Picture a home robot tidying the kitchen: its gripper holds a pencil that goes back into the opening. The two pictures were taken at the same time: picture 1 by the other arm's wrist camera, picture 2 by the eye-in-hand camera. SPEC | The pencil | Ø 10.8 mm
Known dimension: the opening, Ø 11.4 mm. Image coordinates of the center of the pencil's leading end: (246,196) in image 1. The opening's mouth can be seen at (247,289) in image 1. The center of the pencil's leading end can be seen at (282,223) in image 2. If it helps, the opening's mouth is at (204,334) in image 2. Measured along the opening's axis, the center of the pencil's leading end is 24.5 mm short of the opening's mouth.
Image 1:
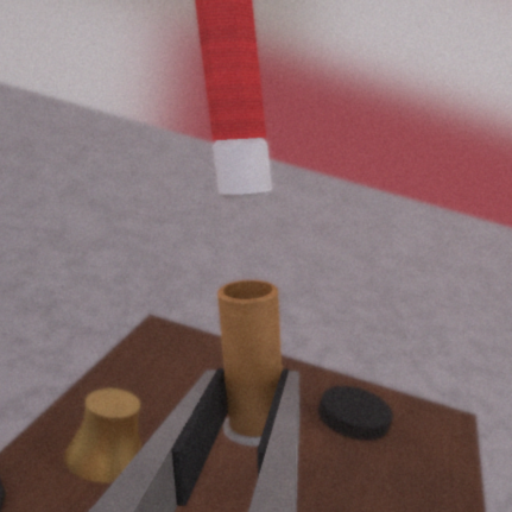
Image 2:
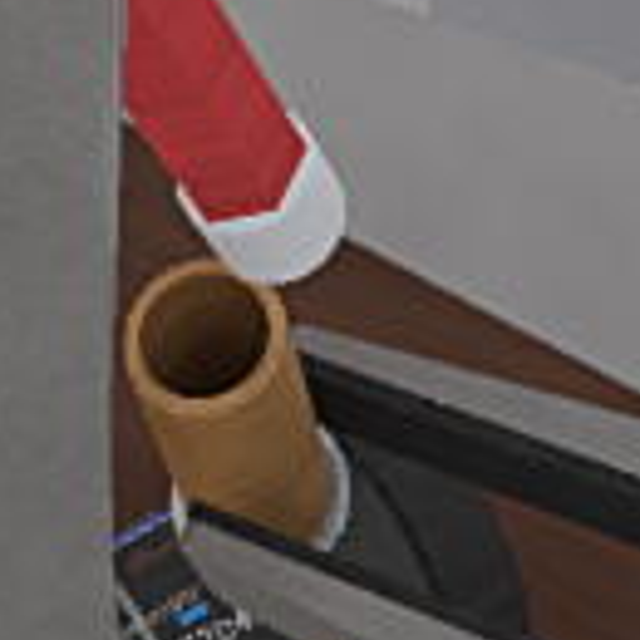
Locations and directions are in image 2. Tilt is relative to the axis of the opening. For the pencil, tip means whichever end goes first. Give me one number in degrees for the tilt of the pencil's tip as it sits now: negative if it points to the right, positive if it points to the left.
-9°
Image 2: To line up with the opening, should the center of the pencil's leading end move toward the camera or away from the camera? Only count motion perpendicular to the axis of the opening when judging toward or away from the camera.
Away
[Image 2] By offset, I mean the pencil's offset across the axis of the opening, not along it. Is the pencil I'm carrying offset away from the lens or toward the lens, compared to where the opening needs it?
It's offset toward the lens.
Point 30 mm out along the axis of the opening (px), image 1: (238,159)
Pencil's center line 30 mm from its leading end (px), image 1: (227,34)
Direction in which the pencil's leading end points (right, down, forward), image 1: [0.05, 0.94, 0.33]
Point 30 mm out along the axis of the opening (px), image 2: (148,176)
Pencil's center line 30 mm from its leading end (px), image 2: (161,42)
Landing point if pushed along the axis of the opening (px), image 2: (317,349)
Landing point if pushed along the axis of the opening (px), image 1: (253,306)
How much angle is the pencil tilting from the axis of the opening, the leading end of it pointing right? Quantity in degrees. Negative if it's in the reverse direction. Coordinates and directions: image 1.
3
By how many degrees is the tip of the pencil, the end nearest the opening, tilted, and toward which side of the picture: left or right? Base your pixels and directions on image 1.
3° to the right
